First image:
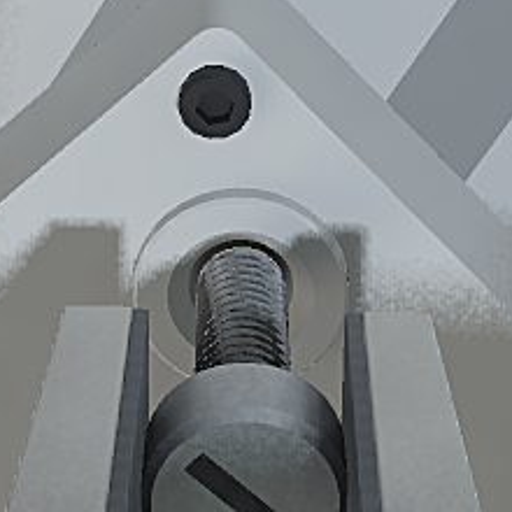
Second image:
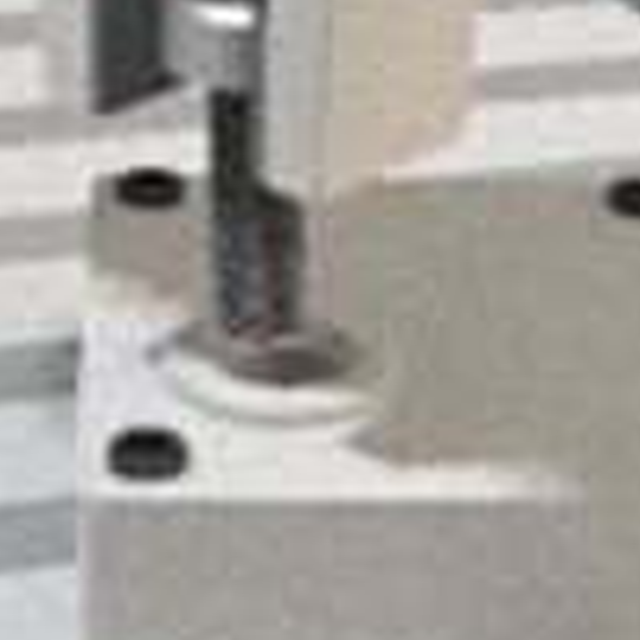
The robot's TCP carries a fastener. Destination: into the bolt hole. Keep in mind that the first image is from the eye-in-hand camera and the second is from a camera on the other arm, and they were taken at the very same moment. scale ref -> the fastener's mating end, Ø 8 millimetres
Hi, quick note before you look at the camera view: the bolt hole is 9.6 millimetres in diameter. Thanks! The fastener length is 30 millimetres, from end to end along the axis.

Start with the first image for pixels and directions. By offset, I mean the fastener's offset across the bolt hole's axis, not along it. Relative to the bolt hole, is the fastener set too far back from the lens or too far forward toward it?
Too far forward toward the lens, 3 mm.

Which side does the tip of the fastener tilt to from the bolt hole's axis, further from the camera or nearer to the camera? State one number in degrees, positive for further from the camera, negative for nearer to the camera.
0

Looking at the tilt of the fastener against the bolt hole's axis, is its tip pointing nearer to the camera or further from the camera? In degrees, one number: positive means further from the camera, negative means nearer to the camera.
0
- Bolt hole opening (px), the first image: (240, 297)
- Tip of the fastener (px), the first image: (241, 285)
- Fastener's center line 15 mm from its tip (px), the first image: (243, 385)
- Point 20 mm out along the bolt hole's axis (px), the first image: (237, 432)
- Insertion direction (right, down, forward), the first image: [0.02, -0.28, 0.96]
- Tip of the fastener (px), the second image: (256, 329)
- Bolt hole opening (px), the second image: (281, 351)
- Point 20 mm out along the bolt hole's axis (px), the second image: (286, 127)
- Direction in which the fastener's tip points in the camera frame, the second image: [-0.07, 0.85, 0.52]
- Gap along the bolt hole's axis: 3 mm
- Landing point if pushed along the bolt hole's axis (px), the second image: (256, 363)
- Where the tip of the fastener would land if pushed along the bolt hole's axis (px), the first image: (241, 266)

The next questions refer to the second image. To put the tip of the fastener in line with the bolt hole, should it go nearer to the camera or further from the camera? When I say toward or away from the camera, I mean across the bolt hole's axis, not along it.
Further

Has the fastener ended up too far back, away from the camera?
No
